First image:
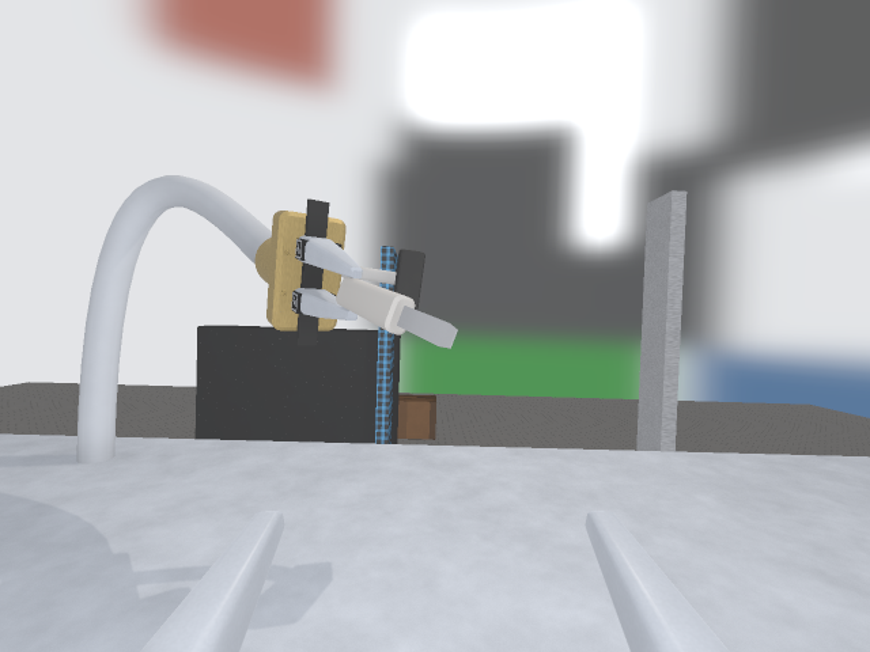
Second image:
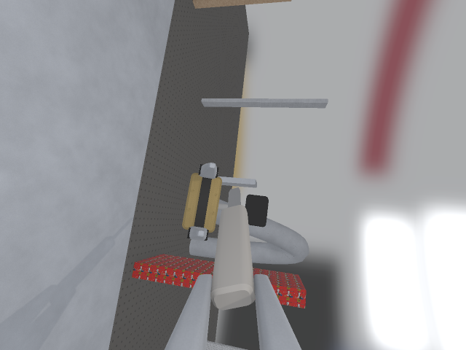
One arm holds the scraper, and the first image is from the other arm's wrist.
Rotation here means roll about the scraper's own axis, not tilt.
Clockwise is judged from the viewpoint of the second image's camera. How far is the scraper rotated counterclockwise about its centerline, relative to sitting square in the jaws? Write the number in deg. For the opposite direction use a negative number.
+15.8
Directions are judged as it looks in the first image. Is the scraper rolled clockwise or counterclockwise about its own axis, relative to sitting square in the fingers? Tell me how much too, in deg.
15.8° clockwise
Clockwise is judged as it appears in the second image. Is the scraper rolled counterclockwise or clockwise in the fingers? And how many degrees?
15.8° counterclockwise
